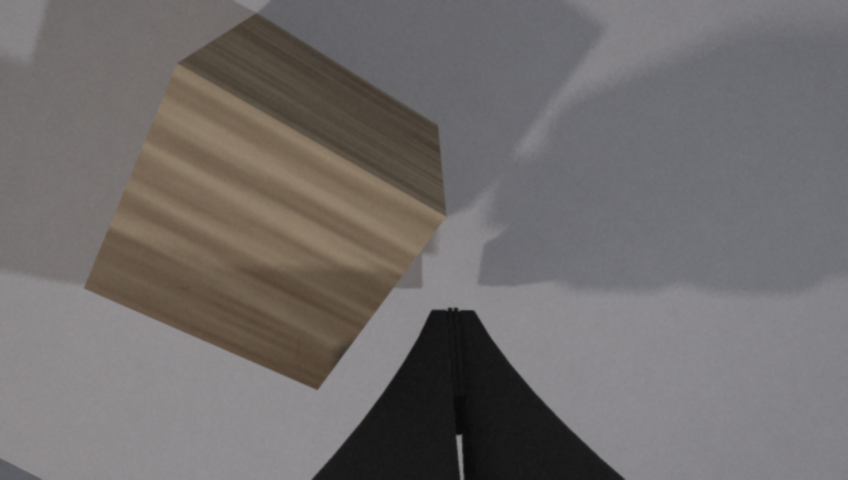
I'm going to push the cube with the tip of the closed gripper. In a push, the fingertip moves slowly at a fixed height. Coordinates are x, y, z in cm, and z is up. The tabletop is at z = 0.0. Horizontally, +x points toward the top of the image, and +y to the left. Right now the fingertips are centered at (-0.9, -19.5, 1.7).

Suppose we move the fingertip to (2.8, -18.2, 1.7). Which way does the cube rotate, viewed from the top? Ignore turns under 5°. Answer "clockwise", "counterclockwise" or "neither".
counterclockwise

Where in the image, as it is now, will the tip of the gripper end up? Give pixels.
(393, 185)

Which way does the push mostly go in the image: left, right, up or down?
up

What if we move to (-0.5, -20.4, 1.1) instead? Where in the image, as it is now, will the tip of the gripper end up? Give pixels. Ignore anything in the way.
(487, 299)
